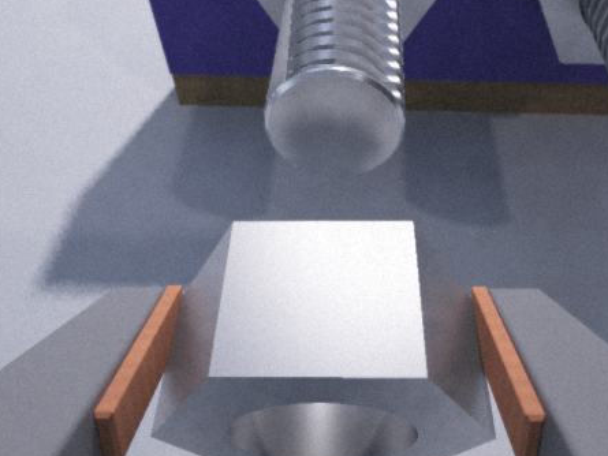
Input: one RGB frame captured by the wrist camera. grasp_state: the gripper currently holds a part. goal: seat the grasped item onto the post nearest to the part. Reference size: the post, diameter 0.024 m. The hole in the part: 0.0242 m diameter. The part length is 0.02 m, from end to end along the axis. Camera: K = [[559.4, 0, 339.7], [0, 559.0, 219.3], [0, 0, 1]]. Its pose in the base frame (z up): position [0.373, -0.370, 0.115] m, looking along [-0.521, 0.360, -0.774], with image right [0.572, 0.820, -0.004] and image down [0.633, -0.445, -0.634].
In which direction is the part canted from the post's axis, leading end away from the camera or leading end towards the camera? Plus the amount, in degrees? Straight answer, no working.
towards, 1°

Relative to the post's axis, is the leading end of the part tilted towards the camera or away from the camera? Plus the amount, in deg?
towards, 1°

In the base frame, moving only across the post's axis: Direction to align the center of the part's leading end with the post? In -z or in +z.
+z

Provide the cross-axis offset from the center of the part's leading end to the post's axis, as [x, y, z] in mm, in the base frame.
[0.0, 0.1, 11.2]

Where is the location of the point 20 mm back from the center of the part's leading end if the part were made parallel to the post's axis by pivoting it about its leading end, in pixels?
[317, 433]

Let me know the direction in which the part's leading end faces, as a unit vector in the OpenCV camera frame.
[0.01, -0.78, 0.63]

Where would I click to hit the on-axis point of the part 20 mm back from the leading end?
[323, 434]

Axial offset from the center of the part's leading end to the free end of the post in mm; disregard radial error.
25.4 mm

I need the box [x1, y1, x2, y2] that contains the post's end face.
[268, 76, 400, 176]

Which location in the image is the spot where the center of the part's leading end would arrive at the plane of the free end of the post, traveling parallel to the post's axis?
[334, 177]

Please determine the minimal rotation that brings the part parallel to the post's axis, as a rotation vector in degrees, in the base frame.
[0, -1, -2]

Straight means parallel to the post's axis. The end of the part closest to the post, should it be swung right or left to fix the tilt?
It should be swung right.

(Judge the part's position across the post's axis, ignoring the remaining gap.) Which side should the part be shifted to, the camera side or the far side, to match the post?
The camera side, 11.1 mm.

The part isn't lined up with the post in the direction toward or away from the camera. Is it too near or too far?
Too far

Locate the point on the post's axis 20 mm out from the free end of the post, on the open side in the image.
[327, 225]

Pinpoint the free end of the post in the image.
[334, 130]
